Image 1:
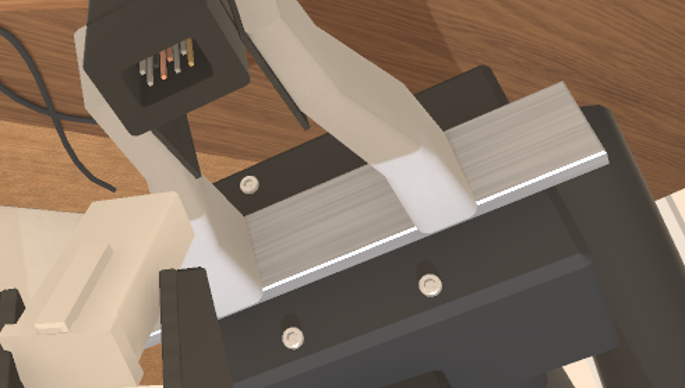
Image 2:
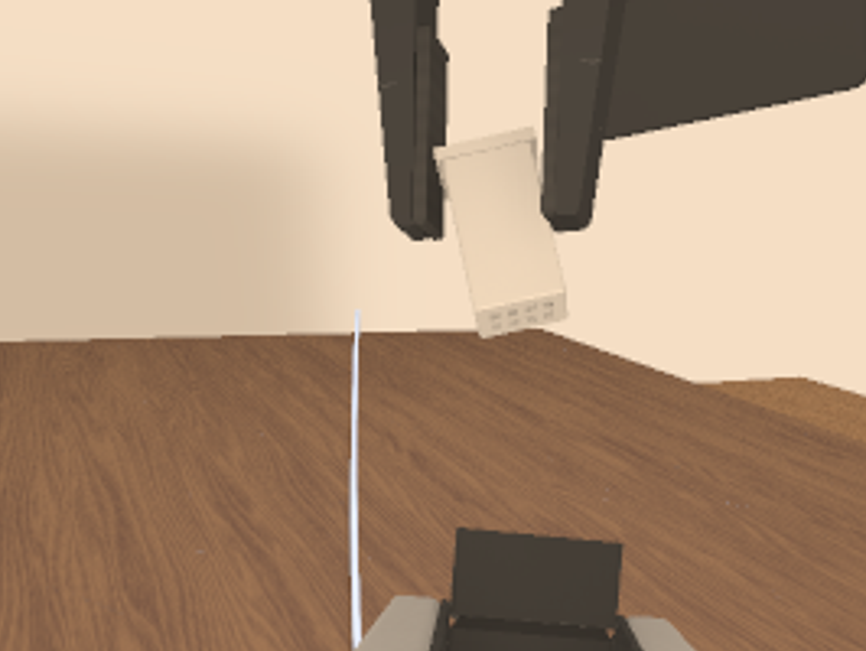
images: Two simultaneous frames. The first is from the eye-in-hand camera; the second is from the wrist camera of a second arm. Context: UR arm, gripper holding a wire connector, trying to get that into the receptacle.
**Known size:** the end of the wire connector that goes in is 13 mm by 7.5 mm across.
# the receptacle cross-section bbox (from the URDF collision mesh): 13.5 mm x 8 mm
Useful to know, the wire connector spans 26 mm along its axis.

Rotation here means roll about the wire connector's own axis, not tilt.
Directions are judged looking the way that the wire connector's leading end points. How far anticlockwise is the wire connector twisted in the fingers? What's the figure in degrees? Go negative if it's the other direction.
12

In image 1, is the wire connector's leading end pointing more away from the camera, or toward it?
away

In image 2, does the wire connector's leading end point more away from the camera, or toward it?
toward
